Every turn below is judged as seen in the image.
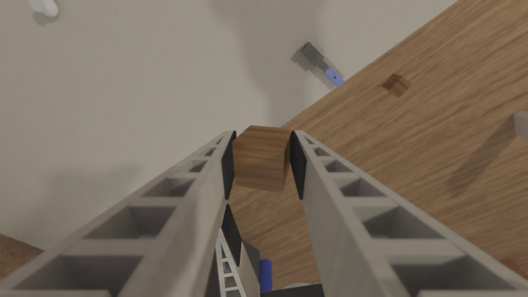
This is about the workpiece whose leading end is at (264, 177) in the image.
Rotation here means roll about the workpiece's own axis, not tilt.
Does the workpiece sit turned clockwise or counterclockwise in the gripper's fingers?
Clockwise
